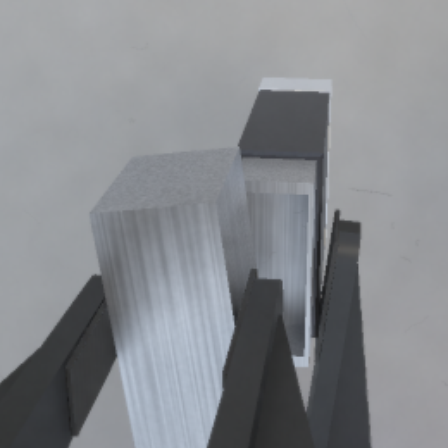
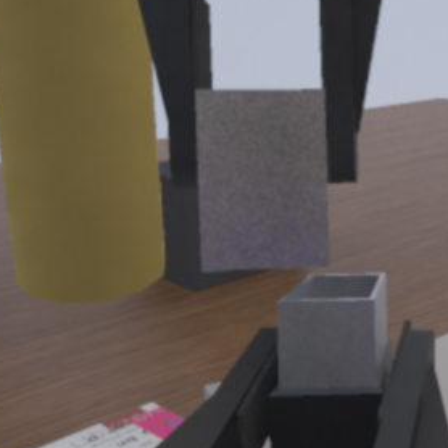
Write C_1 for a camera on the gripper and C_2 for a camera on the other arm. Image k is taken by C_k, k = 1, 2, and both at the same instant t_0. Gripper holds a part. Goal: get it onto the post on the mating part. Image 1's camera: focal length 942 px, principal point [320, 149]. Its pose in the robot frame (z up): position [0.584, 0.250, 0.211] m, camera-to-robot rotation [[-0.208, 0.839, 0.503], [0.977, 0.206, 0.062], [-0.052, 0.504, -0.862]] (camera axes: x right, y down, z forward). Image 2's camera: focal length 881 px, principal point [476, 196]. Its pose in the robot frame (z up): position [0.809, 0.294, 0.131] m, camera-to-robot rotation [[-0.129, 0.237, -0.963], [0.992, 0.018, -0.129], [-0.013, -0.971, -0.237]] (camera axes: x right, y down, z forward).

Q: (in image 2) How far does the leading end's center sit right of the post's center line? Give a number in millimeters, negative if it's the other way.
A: -10

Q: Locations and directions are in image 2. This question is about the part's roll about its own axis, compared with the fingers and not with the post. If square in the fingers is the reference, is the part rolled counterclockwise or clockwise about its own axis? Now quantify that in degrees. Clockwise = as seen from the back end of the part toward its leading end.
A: 6.6 degrees counterclockwise

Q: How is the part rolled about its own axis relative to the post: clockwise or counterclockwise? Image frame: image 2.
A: counterclockwise

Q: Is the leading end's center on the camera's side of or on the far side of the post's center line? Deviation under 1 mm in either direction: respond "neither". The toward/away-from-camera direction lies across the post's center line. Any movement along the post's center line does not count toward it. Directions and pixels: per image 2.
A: far side

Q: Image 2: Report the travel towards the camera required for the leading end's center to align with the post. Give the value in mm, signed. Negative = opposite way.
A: 6

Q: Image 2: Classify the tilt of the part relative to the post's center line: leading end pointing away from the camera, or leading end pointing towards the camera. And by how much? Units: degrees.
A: 0.2 degrees towards
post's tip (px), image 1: [272, 276]
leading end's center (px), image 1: [204, 261]
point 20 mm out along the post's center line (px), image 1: [261, 334]
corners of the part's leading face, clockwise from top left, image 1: [132, 155], [239, 146], [270, 360], [171, 368]
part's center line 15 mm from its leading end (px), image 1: [187, 303]
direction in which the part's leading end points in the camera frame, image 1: [0.05, -0.30, 0.95]
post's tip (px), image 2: [338, 285]
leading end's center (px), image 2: [271, 258]
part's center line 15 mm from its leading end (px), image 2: [268, 164]
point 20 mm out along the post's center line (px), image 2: [336, 156]
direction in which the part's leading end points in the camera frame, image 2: [0.03, 1.00, 0.02]
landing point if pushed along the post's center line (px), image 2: [271, 283]
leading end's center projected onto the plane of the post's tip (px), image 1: [207, 251]
